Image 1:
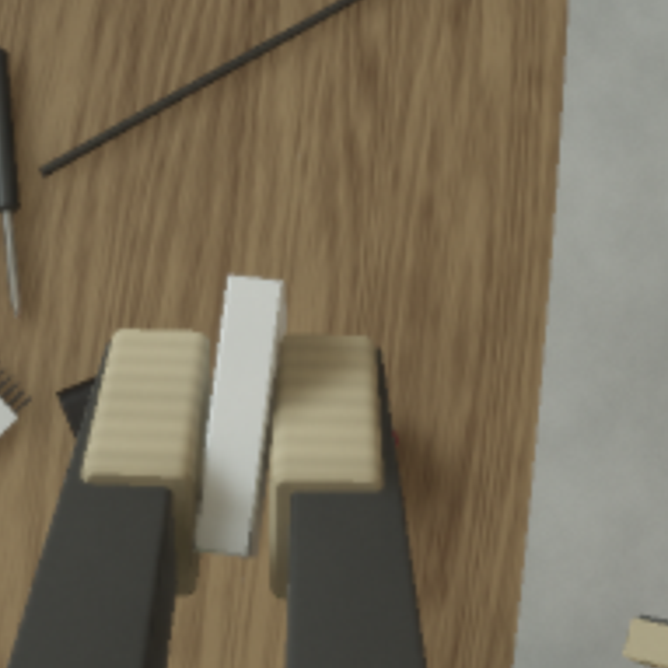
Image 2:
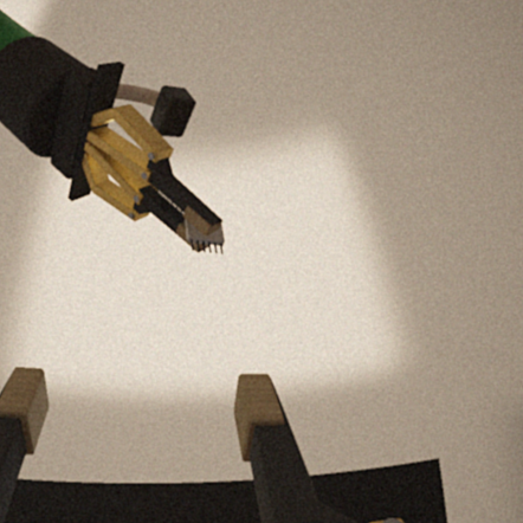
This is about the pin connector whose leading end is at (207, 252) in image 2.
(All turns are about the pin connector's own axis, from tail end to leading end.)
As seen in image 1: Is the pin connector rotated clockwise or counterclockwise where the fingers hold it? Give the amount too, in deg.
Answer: 6 deg clockwise

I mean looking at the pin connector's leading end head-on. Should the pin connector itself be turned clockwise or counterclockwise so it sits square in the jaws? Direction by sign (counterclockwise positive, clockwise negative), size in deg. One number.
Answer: -6

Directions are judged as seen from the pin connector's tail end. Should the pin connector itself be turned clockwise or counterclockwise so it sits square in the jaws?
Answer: Counterclockwise
